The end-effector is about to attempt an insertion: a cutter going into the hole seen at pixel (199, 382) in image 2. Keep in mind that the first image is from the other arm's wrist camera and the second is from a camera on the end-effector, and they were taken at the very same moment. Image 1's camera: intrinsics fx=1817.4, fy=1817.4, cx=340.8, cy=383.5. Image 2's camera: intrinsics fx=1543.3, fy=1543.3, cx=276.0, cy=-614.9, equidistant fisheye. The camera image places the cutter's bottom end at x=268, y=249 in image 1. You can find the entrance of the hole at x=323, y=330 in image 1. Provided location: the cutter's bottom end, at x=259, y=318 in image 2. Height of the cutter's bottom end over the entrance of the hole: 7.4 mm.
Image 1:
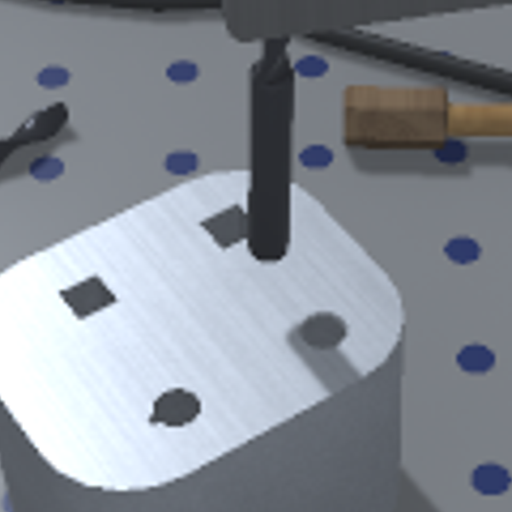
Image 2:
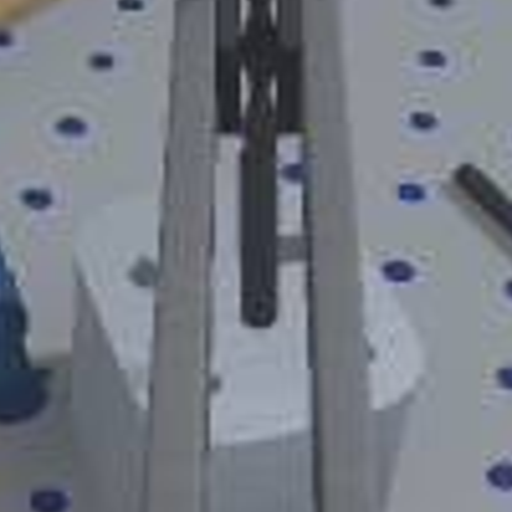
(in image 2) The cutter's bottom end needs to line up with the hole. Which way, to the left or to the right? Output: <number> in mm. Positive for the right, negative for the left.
-5.8
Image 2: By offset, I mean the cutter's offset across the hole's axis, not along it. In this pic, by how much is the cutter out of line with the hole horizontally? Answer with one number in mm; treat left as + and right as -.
-5.8 mm
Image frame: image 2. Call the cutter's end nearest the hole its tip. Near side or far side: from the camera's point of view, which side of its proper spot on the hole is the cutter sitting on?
Far side
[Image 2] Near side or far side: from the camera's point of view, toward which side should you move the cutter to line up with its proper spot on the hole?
Near side
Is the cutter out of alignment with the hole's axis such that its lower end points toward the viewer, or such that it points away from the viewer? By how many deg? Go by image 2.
2 degrees away
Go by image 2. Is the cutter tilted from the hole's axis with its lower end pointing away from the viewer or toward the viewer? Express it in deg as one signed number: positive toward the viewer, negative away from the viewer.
-2
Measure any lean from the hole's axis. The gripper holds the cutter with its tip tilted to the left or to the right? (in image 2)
The tip is tilted to the right.
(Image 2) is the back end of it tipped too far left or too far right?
left
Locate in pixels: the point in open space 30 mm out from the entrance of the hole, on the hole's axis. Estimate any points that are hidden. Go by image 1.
x=317, y=122
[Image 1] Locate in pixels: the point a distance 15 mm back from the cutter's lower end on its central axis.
x=270, y=154
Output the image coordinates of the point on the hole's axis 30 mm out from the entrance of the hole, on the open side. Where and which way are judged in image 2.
x=219, y=202
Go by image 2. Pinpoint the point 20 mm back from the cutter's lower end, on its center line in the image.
x=258, y=199
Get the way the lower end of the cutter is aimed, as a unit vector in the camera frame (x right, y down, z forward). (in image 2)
[0.00, 0.96, 0.26]
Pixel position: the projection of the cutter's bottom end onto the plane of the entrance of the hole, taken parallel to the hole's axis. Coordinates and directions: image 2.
x=253, y=358
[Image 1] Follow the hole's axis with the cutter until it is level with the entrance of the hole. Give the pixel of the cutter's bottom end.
x=271, y=295
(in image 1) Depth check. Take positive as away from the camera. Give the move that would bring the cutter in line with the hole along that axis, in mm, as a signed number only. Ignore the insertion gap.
-5.2
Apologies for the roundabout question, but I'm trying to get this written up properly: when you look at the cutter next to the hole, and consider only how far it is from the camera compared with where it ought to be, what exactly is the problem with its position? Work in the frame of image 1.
It's too far from the camera
